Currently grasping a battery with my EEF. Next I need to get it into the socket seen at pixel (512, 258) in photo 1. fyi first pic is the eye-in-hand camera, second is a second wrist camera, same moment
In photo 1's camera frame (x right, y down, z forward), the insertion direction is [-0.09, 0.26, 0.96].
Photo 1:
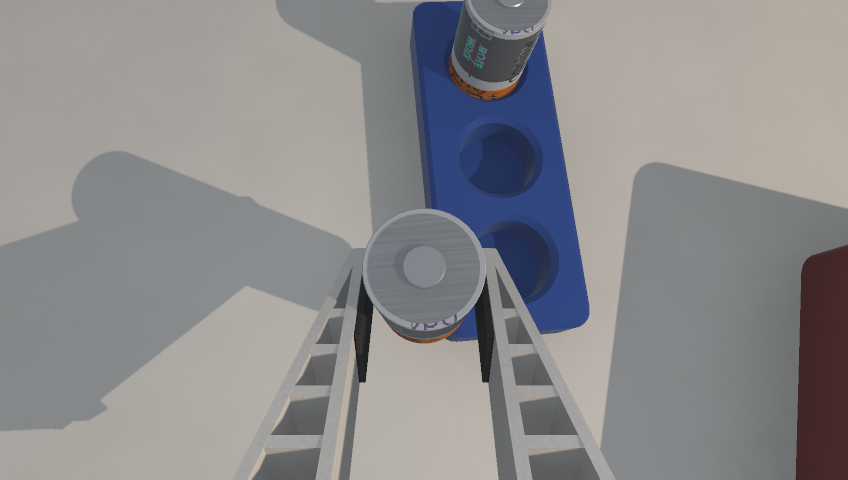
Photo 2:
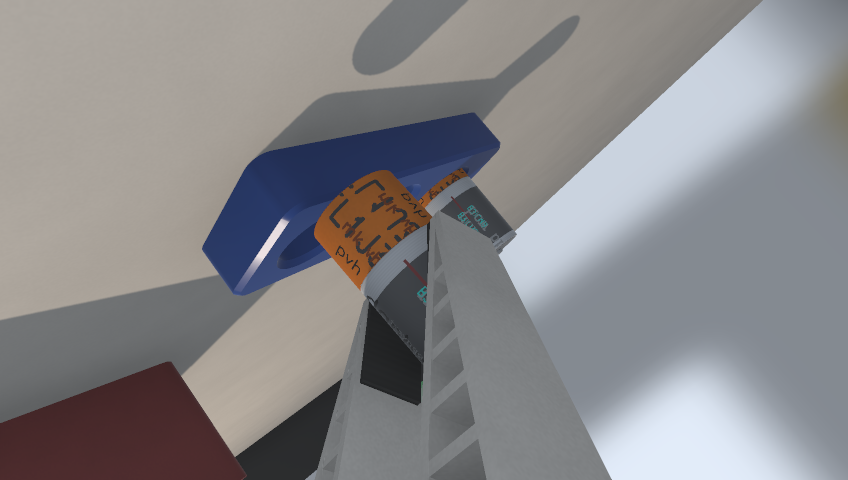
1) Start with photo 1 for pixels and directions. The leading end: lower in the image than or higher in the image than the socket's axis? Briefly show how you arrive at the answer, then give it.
Leading end at x=424, y=299, socket at x=512, y=258
Gap along the axis ≈ 7.4 mm
Pushed straight in, it lands at x=421, y=303
Its miss has a component of 46.7 px toward the bottom of the picture
Scale that way ≈ 3.1 px/mm
Offset = 46.7 / 3.1 = 15.1 mm
Answer: lower

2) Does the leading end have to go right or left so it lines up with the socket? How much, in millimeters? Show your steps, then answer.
Leading end at x=424, y=299, socket at x=512, y=258
Gap along the axis ≈ 7.4 mm
Pushed straight in, it lands at x=421, y=303
Its miss has a component of 92.1 px left
Scale that way ≈ 3.11 px/mm
Offset = 92.1 / 3.11 = 29.6 mm
Answer: right, 29.6 mm
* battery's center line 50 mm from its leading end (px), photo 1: x=424, y=267
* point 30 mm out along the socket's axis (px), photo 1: x=540, y=232
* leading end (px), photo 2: x=353, y=205
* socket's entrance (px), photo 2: x=318, y=238
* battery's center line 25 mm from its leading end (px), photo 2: x=416, y=276
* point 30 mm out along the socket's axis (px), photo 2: x=375, y=314
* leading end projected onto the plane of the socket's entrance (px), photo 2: x=337, y=184

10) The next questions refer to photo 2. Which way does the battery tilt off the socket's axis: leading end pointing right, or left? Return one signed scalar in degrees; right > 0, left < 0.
-3

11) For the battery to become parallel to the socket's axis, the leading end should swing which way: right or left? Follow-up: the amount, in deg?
right, 3°

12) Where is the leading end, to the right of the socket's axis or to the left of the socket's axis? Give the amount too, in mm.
right, 13.6 mm

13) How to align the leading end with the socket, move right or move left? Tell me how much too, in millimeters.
left, 13.6 mm
